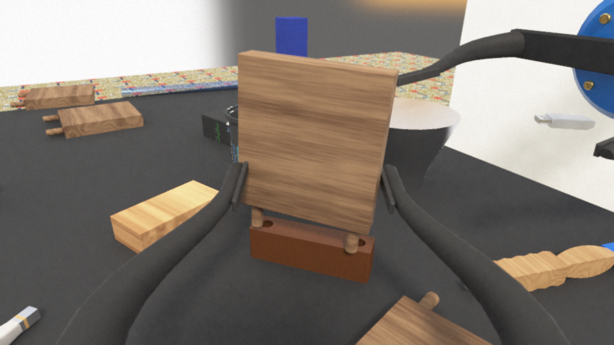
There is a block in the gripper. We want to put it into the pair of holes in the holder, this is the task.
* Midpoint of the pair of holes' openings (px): (311, 232)
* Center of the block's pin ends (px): (302, 237)
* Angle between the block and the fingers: 94°
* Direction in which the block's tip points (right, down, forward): [-0.07, 0.90, 0.43]
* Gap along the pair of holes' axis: 1 mm
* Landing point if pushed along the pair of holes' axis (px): (302, 240)

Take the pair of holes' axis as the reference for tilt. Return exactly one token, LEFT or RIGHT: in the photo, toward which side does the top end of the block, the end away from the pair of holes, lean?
RIGHT

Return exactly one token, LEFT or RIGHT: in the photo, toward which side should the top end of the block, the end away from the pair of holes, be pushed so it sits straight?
LEFT

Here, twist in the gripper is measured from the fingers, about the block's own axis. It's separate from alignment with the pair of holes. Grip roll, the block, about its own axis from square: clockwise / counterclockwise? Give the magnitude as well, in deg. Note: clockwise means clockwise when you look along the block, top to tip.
20° clockwise

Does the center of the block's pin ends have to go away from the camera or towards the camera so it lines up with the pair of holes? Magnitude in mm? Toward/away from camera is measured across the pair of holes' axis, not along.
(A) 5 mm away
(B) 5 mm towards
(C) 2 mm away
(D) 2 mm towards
A
